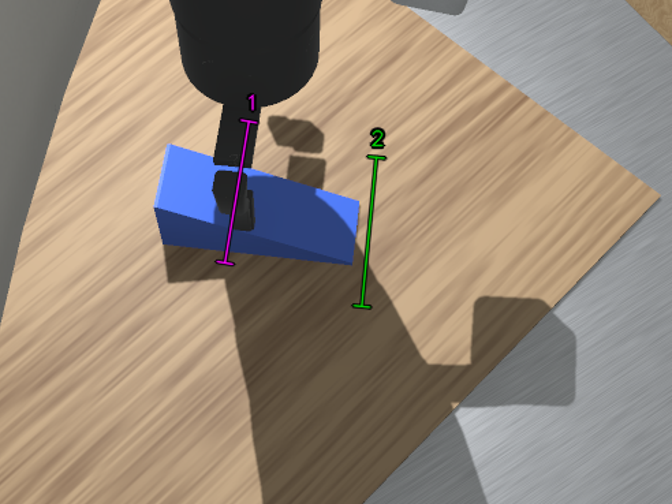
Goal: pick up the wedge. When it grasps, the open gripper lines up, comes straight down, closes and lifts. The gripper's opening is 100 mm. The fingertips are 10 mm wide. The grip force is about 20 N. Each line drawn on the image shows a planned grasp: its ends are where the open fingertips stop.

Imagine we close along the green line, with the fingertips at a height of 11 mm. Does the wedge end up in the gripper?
No
